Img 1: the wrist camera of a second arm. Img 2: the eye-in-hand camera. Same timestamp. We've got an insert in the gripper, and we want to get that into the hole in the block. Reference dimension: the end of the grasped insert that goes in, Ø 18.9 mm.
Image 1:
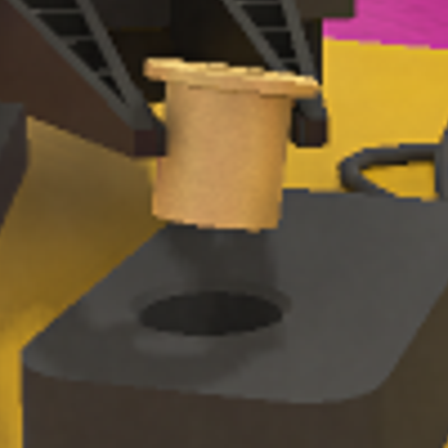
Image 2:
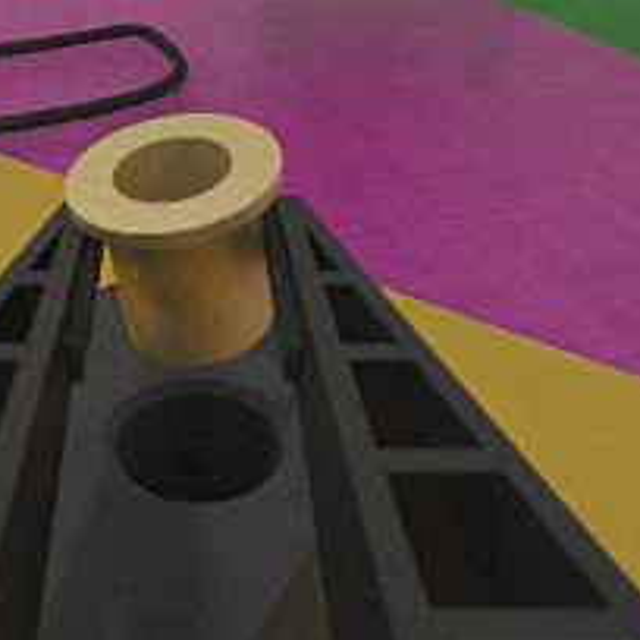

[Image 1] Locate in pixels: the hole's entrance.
[210, 306]
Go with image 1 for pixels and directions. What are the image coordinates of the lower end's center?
[215, 218]
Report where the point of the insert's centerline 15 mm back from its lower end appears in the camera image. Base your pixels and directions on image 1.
[227, 119]
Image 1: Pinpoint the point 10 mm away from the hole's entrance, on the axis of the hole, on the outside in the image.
[209, 244]
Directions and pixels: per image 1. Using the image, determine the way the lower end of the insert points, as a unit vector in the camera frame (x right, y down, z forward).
[-0.12, 0.99, 0.04]
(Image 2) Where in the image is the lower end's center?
[200, 314]
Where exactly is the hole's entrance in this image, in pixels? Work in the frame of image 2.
[198, 435]
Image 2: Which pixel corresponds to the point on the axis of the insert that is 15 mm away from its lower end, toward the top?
[182, 218]
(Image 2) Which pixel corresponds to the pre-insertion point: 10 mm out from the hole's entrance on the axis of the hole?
[199, 370]
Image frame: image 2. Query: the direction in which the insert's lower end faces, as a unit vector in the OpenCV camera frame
[0.16, 0.84, 0.53]
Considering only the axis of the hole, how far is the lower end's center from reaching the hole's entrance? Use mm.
15 mm
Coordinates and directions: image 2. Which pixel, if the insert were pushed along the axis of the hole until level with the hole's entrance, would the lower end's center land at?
[199, 412]
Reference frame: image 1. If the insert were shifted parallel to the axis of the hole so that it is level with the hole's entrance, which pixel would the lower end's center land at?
[215, 316]
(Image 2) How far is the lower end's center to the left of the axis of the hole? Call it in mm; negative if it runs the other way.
0
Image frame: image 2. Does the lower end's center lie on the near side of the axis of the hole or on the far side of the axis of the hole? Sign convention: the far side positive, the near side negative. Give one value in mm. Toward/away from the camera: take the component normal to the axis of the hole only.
5
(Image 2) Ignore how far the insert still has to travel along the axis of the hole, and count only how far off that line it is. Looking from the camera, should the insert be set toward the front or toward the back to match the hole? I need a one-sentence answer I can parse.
It should be set toward the front.
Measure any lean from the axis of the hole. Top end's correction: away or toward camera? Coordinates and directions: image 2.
away
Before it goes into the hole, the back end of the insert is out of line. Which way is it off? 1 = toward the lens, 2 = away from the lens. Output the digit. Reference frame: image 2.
1
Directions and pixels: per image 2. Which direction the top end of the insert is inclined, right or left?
It is inclined to the left.
